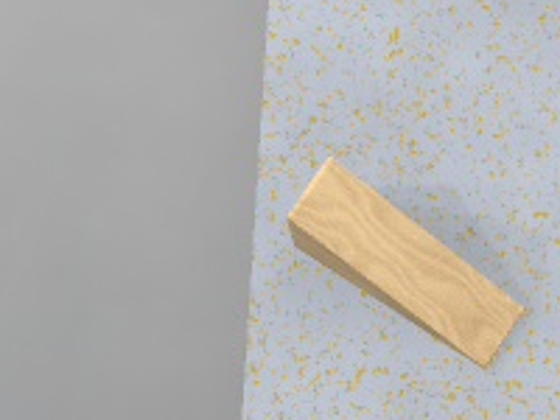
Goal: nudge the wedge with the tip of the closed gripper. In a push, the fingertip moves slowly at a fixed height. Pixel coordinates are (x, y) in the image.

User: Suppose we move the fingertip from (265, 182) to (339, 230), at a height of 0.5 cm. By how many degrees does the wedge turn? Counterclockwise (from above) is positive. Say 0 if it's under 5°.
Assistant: 0
